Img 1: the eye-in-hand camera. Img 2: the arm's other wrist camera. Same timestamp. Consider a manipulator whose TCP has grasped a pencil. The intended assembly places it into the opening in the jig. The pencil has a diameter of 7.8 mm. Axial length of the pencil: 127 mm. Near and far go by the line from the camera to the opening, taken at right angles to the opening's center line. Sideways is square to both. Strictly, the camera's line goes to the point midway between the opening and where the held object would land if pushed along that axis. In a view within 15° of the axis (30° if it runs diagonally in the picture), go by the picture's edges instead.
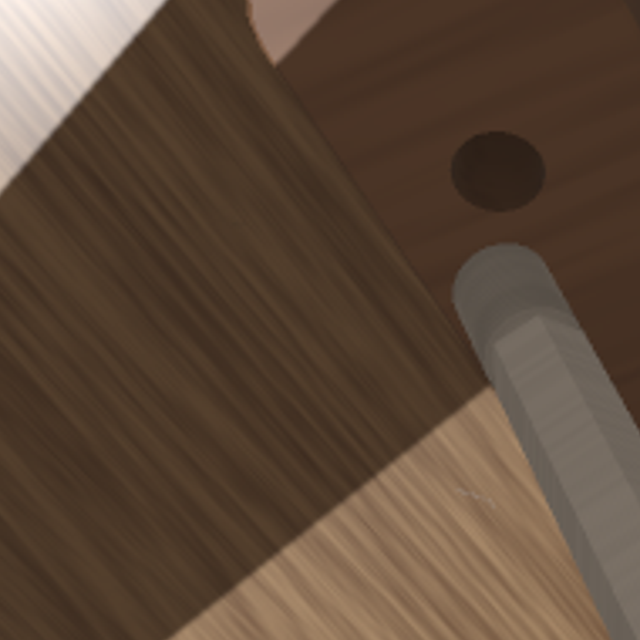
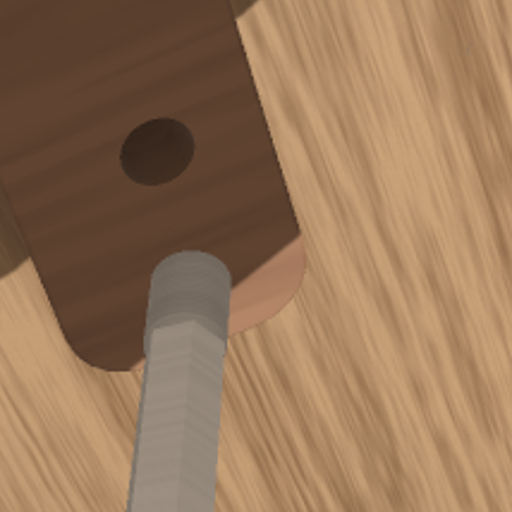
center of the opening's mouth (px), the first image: [497, 172]
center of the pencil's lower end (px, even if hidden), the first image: [498, 283]
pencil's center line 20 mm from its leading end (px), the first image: [564, 410]
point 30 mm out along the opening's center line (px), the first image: [479, 382]
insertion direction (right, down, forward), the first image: [0.00, -0.58, 0.81]
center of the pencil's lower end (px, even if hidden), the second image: [191, 277]
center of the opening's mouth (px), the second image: [157, 152]
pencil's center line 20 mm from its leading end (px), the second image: [179, 398]
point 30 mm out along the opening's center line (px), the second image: [232, 283]
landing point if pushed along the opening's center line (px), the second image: [140, 182]
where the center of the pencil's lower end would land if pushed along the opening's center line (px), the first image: [511, 135]
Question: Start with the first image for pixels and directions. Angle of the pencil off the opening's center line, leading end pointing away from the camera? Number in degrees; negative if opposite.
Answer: 9
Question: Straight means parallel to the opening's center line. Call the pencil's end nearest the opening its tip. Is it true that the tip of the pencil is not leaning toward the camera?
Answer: Yes
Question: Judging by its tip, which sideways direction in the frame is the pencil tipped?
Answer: Left
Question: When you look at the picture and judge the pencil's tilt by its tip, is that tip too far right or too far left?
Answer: The tip is too far left.
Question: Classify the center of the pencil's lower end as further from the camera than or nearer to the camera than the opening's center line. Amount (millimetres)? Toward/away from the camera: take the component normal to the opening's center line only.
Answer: 4 mm nearer
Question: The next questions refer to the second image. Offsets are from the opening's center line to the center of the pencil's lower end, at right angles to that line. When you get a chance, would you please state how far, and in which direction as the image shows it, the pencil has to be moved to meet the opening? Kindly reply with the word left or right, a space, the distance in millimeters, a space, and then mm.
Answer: right 3 mm
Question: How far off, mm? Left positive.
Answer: 3 mm
